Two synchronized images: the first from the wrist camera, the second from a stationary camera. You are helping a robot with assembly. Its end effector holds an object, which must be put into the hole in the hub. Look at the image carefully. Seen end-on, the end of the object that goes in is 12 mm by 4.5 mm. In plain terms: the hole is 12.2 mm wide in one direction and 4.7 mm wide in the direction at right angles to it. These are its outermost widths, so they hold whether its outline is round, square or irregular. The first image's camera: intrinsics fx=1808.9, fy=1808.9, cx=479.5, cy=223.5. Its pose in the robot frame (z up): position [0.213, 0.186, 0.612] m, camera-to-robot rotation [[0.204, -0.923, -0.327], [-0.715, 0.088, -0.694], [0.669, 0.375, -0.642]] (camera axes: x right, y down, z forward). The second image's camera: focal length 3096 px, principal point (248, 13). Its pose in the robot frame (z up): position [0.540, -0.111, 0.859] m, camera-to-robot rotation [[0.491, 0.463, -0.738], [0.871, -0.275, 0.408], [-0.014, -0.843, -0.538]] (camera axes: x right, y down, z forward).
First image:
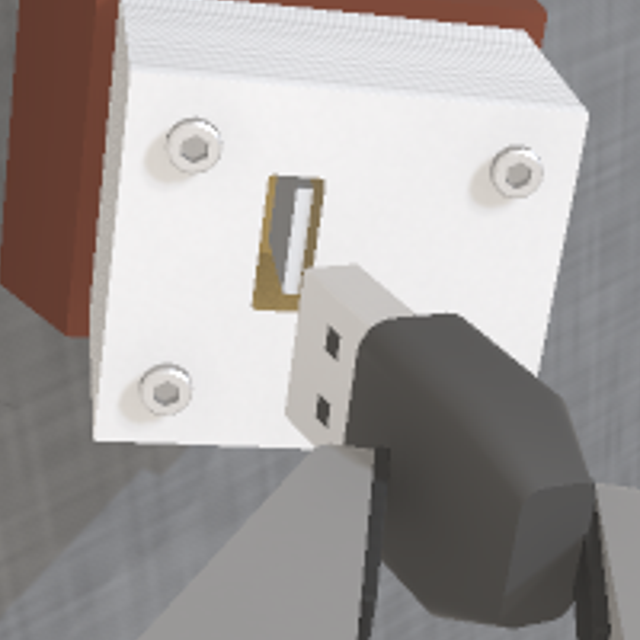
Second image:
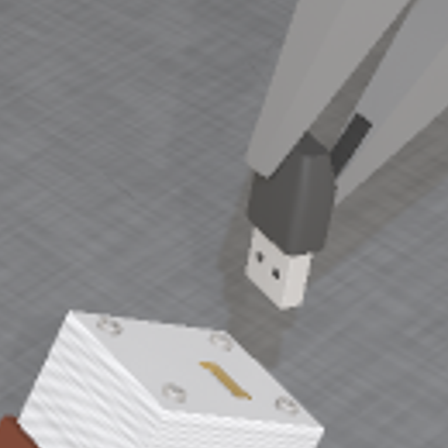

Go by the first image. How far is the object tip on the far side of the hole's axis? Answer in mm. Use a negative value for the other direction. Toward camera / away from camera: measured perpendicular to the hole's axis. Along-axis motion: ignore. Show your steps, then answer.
The first image: tip at (320, 339), hole at (288, 245)
The second image: tip at (273, 289), hole at (224, 380)
Let g be the gap along the axis, d the offset away from the first image's camera, and s the offset to the right in the first image
s ≈ 0.3 mm
In the first image it looks 7.3 mm out along the axis: 0.42 g + 0.91 d = 7.3
In the second image it looks 18.0 mm out along the axis: 0.94 g + 0.13 d - 0.32 s = 18.0
Solving: g = 19.4 mm, d = -0.9 mm
Answer: -0.9
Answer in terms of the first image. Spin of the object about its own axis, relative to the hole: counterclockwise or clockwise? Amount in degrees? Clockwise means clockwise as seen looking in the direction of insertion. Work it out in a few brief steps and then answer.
Across its tip, its midline runs from (309, 412) to (330, 264)
Matched to the hole, that would run from (309, 412) to (330, 264)
So it's rolled about 0°
Answer: 0°
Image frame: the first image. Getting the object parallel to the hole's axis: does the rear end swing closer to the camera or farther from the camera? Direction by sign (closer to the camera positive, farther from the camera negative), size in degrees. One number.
6
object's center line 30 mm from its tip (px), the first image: (542, 550)
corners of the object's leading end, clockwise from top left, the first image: (302, 266), (358, 262), (336, 409), (282, 416)
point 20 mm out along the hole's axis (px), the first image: (319, 355)
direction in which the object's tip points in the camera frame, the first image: [-0.52, -0.37, 0.77]
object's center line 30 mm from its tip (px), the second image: (302, 144)
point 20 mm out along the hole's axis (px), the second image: (271, 284)
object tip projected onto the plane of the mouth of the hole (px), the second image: (227, 382)
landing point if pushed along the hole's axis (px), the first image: (289, 234)
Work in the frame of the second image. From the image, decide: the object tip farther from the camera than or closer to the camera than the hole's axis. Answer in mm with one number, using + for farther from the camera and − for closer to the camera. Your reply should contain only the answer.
-0.6
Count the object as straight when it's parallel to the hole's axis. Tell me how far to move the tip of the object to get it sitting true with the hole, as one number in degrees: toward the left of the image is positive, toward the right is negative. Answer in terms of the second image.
12°
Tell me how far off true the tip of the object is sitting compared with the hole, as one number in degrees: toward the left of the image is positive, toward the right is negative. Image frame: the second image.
-12°
